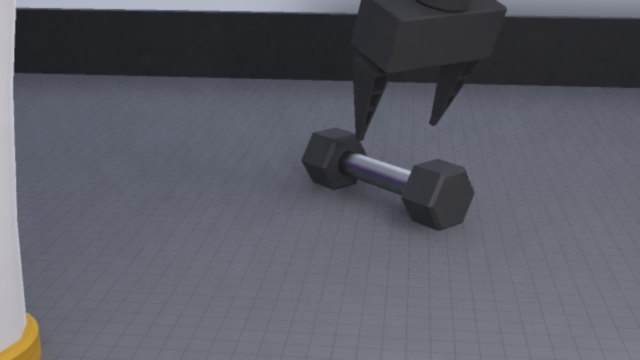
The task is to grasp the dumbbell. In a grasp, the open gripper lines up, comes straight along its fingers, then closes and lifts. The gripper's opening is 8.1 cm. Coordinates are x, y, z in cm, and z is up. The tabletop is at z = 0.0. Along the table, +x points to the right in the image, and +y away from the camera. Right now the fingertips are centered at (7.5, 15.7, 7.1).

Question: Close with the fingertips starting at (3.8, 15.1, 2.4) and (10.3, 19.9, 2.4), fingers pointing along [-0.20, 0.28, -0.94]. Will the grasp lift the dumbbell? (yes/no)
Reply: yes
